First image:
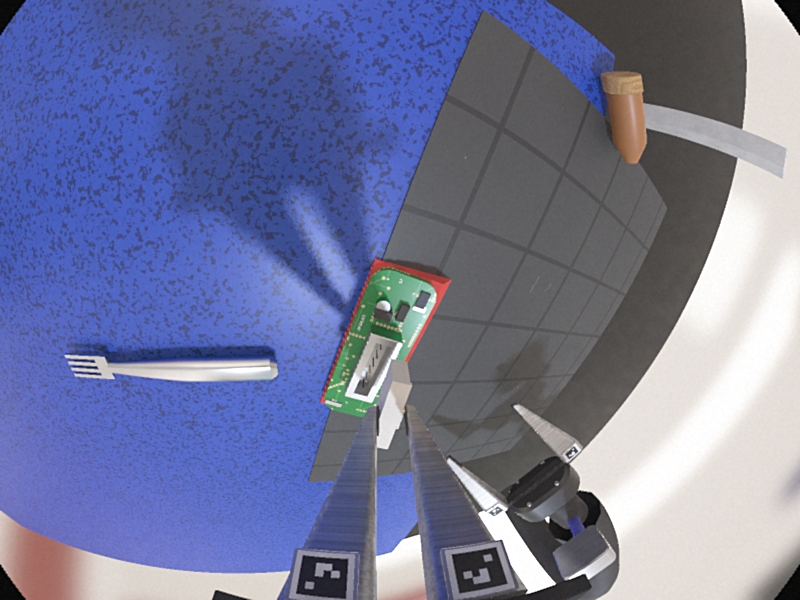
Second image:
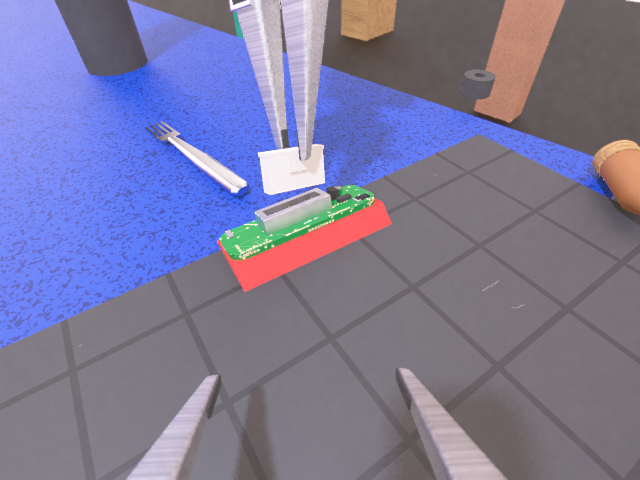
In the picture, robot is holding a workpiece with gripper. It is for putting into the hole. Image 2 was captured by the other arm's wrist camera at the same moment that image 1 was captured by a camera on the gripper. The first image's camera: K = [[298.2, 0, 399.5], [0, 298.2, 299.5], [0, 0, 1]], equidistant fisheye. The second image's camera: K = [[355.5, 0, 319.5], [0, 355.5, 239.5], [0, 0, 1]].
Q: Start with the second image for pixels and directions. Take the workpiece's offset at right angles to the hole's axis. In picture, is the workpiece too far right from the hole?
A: Yes

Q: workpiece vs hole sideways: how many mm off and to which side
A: 4.3 mm, right

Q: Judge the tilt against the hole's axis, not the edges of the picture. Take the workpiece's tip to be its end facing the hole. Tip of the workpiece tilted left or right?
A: Left

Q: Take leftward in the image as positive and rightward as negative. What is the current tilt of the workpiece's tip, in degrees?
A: 7°

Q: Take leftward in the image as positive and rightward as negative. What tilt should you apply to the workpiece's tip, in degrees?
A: -7°

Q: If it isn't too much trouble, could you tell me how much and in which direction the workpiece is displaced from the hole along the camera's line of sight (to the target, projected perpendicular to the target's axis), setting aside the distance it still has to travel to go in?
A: 8.5 mm toward the camera

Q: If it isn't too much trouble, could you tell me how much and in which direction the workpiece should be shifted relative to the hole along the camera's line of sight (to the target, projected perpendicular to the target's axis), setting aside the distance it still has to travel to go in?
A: 8.5 mm away from the camera

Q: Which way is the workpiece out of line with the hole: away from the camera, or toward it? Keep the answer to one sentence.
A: It is out of line toward the camera.

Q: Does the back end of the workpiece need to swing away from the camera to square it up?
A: No

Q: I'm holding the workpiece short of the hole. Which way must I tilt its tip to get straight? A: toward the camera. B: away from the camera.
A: B
